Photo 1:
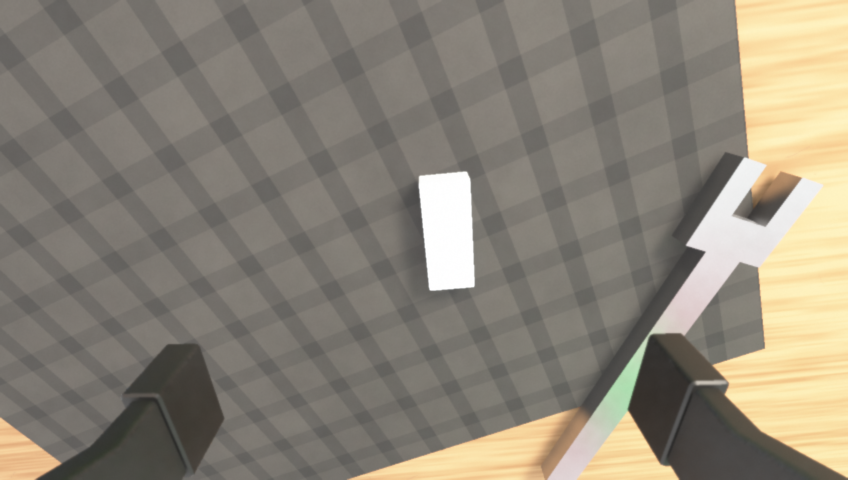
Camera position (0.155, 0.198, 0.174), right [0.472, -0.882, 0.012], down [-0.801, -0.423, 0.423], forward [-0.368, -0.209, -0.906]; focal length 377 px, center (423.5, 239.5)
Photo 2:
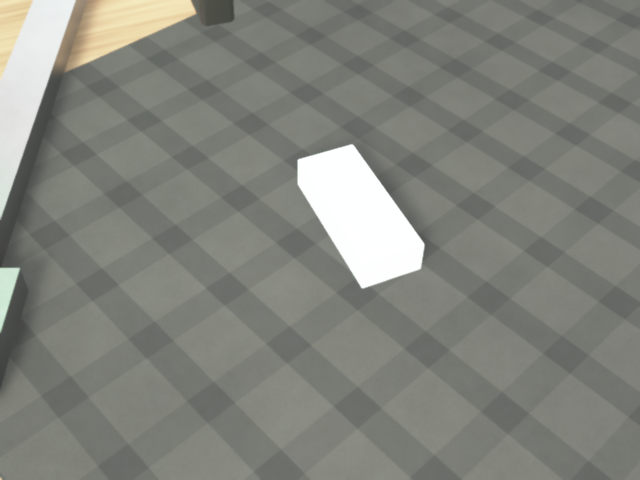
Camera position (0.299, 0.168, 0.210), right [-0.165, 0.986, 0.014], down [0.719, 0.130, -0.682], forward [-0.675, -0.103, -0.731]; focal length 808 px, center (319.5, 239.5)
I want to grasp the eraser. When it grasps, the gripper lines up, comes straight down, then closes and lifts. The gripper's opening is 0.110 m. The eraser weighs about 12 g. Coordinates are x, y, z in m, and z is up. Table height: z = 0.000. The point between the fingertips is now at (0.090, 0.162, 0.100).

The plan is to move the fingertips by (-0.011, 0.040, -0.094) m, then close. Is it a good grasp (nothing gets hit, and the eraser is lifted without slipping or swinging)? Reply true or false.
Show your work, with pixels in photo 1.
Open fingertips: (220, 216) and (452, 211)
Their height above the table: 0.007 m
Way in: a finger hits the eraser at (455, 240).
Answer: false

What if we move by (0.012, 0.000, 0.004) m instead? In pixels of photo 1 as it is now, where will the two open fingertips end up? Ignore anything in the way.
(218, 362) and (681, 352)

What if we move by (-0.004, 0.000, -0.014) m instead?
(232, 358) and (602, 350)
